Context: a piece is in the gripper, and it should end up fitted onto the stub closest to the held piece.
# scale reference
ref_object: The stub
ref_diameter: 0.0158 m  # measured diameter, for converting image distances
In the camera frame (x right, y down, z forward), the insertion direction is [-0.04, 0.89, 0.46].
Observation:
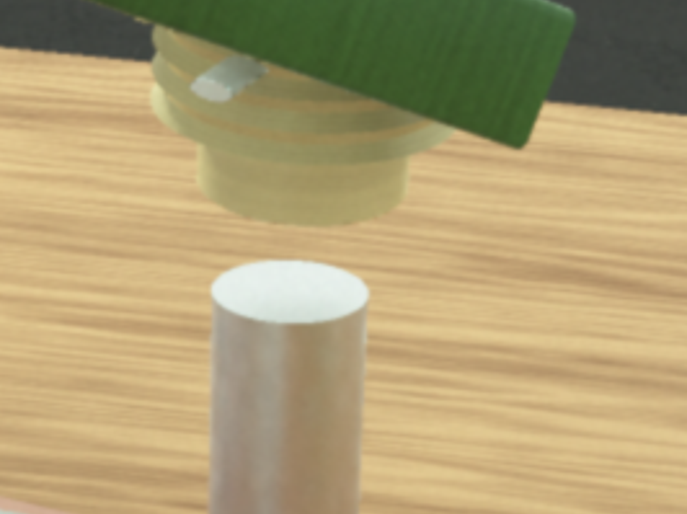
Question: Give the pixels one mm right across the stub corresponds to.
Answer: 9.9
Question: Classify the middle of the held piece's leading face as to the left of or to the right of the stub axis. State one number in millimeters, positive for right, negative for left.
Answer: 0.9
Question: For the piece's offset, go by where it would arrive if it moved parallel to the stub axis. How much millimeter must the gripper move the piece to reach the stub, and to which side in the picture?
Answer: 0.9 mm to the left
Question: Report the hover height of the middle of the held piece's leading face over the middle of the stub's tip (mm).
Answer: 10.7 mm
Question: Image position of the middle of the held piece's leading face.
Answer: x=302, y=185
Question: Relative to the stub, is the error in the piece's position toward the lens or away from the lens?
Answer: Away from the lens
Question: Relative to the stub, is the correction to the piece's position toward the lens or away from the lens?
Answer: Toward the lens
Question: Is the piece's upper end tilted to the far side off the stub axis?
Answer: No
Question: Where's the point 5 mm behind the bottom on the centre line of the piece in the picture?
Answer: x=304, y=138
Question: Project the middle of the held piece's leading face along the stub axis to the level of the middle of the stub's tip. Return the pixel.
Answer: x=299, y=283
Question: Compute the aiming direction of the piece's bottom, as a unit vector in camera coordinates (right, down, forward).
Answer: [-0.06, 0.88, 0.48]
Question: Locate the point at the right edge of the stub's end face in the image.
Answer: x=368, y=293
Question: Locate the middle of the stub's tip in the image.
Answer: x=290, y=291
